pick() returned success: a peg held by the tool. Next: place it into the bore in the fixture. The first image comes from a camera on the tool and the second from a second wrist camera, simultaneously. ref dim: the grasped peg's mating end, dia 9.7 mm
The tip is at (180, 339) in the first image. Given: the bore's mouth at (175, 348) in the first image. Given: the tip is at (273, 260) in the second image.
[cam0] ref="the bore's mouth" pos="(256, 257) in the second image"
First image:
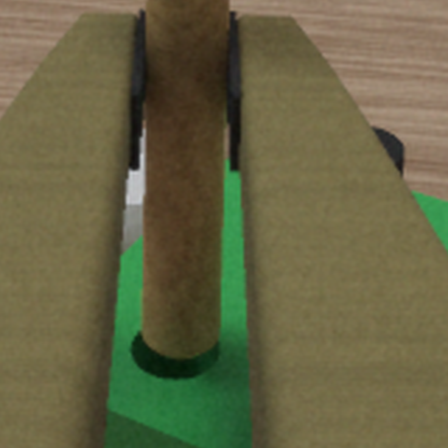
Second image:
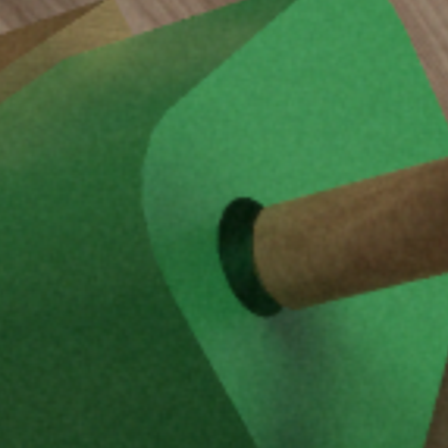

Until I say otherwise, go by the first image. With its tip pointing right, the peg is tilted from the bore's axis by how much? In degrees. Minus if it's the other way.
0
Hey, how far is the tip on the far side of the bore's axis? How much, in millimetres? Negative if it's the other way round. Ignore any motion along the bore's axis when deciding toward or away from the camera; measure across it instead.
0
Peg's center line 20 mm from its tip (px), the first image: (183, 192)
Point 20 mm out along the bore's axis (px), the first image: (178, 202)
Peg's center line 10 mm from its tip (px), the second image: (369, 235)
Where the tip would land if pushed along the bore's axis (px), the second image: (259, 263)
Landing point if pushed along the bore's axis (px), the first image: (180, 350)
